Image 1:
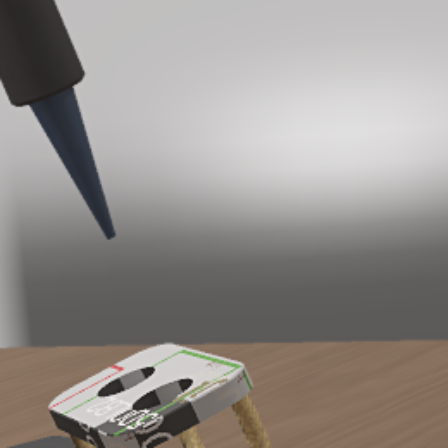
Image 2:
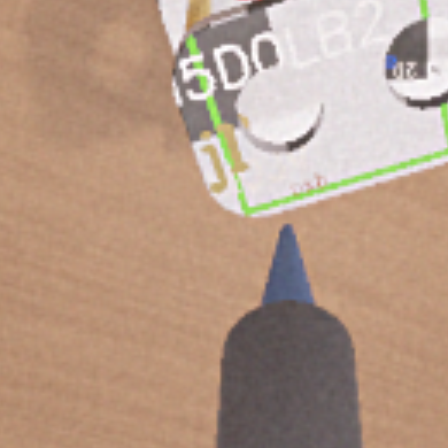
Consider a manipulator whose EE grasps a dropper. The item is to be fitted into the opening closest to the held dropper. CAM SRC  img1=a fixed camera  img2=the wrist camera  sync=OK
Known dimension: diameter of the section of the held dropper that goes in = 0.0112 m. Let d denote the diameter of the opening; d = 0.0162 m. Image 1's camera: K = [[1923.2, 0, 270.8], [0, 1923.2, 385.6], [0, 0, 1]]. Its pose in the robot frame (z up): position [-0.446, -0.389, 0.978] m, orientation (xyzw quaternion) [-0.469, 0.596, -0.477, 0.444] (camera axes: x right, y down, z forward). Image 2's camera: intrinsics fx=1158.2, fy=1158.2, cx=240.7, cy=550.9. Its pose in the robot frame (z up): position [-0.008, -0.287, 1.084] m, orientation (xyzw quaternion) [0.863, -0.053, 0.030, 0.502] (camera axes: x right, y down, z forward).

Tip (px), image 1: (111, 237)
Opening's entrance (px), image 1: (162, 394)
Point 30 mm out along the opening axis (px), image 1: (110, 282)
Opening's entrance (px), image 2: (279, 111)
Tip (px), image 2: (287, 230)
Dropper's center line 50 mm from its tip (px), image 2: (288, 412)
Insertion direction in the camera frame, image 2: [0.00, -0.66, 0.75]
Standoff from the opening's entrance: 40 mm
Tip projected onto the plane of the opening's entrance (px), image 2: (280, 136)
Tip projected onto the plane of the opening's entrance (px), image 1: (179, 386)

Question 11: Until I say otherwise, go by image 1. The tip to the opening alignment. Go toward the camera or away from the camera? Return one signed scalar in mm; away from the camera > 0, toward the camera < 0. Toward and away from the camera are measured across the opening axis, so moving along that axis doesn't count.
0

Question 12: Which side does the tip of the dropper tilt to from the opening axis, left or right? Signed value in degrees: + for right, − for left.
-1

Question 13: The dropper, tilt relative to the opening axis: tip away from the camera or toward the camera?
Away

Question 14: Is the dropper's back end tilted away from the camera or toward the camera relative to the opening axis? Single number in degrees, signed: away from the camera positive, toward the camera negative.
-2

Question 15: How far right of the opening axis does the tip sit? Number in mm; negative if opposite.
5

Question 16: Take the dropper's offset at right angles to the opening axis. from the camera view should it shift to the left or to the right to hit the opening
to the left
